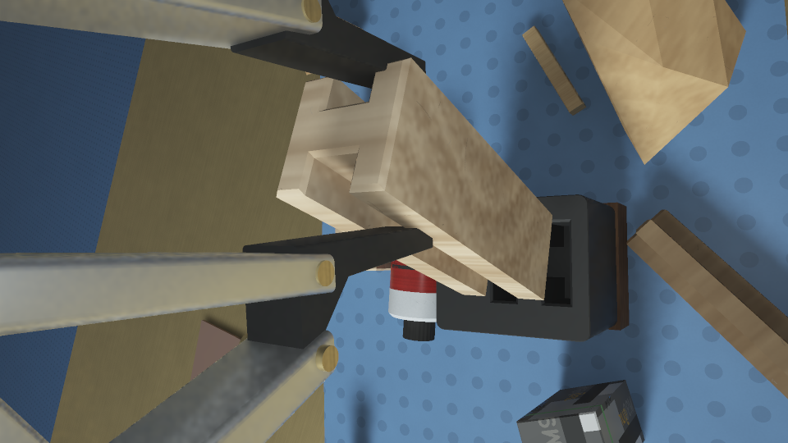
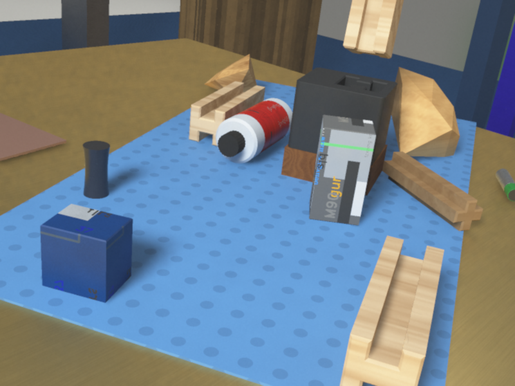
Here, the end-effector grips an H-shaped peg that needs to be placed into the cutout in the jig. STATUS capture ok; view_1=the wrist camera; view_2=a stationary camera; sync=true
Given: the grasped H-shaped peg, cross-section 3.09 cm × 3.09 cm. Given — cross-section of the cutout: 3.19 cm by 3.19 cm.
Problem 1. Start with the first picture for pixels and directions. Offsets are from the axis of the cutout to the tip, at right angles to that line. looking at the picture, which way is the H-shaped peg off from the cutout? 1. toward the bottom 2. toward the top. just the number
2

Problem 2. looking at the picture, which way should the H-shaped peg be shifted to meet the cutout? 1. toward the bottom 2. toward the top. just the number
1

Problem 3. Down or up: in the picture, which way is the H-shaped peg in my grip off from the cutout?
up

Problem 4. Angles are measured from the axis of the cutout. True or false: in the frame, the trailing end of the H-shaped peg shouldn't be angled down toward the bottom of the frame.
False

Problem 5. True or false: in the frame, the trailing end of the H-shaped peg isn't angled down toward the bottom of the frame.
True

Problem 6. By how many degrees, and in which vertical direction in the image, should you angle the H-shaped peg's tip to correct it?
16° up
